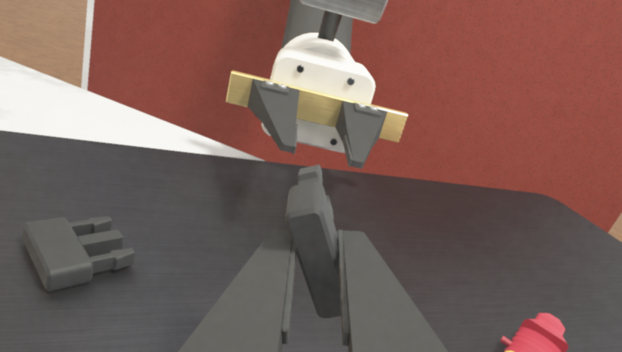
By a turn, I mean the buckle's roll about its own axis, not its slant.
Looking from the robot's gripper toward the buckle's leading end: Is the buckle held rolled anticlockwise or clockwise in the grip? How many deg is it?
anticlockwise, 16 degrees

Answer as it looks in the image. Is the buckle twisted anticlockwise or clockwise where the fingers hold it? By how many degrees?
anticlockwise, 16 degrees

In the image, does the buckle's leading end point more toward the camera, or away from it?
away
